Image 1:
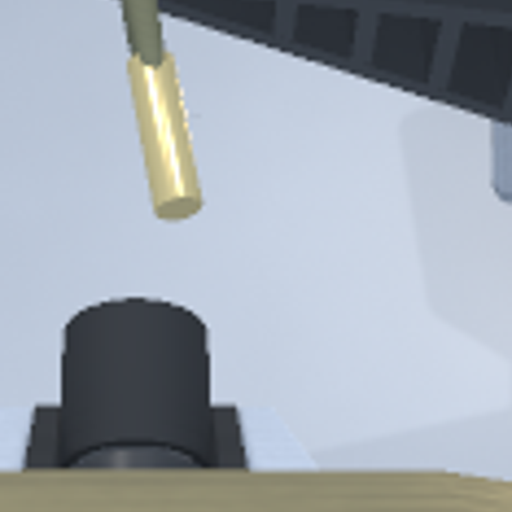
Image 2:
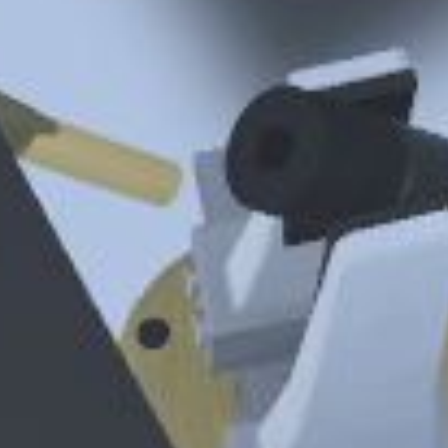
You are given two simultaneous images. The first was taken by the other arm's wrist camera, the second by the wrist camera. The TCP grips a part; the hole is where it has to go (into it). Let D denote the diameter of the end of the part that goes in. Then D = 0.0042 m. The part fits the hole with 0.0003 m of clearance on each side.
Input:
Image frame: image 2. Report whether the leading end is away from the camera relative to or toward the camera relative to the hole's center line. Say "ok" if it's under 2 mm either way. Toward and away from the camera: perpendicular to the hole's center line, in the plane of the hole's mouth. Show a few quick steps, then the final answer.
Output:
Image 2: leading end at [168, 185], hole at [272, 147]
Image 1: leading end at [178, 209], hole at [135, 336]
Let g be the gap along the axis, d the offset away from image 2's camera, and s the offset downward in image 2
s ≈ 5.7 mm
In image 2 it looks 7.4 mm out along the axis: 0.7 g + 0.71 d - 0.02 s = 7.4
In image 1 it looks 3.6 mm across the axis (right is positive): -0.65 d + 0.76 s = 3.6
Solving: g = 9.6 mm, d = 1.1 mm
Final answer: ok
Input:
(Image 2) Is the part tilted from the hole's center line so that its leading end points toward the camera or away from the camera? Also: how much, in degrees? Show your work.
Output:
If it were straight, the part would be seen about 49° from end-on
It's seen about 60° from end-on
Its back end leans 60 - 49 = 11° away from the camera, so its leading end points toward the camera
Final answer: toward, 11 degrees
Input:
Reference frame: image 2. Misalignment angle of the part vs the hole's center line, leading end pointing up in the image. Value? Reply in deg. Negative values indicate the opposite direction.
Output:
-3
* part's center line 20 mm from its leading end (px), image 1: [140, 10]
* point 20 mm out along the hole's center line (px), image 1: [135, 142]
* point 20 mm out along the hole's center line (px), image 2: [108, 96]
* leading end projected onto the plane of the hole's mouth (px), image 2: [243, 205]
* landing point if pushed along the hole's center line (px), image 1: [180, 307]
